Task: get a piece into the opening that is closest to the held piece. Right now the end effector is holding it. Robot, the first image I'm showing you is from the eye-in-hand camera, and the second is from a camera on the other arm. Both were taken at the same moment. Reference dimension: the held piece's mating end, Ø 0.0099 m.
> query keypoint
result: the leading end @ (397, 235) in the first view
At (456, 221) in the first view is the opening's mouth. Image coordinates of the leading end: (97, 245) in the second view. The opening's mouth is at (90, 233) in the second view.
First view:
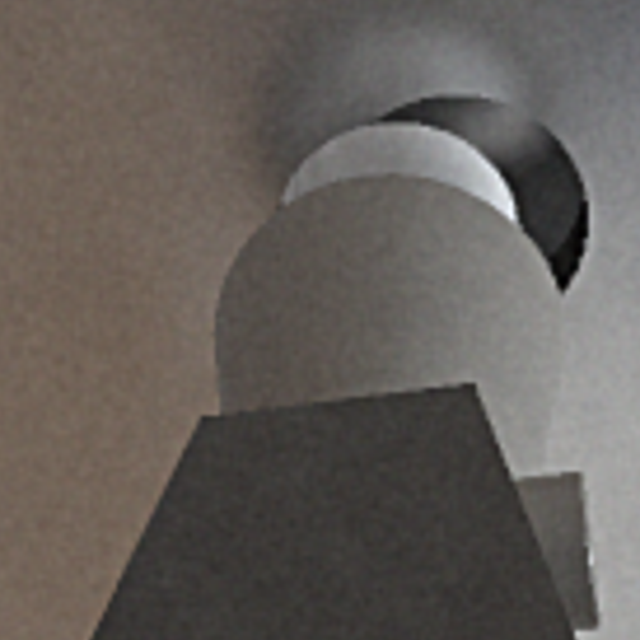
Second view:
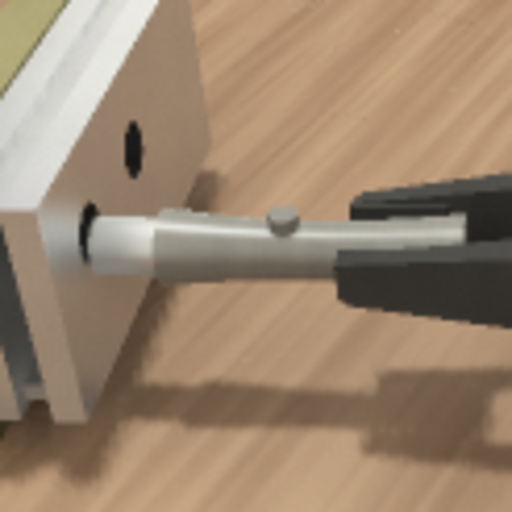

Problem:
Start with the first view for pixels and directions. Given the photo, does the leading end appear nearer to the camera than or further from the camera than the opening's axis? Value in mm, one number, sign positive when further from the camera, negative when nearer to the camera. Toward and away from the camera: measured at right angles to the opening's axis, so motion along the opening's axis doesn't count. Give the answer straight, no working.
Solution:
0
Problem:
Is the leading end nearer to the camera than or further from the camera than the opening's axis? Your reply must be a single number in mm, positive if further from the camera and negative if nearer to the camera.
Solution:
0
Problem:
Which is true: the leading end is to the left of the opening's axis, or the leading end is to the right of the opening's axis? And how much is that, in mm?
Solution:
left, 2 mm
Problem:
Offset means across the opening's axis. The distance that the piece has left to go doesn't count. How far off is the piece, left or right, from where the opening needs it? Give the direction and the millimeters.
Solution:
2 mm left
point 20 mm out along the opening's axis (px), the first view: (451, 406)
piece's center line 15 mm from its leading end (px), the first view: (387, 372)
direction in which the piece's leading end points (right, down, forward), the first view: [0.03, -0.37, 0.93]
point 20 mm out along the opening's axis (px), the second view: (204, 236)
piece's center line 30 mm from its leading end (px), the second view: (269, 249)
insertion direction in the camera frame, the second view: [-0.99, -0.03, 0.14]
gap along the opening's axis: 1 mm
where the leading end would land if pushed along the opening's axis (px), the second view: (93, 245)
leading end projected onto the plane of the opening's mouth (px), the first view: (397, 229)
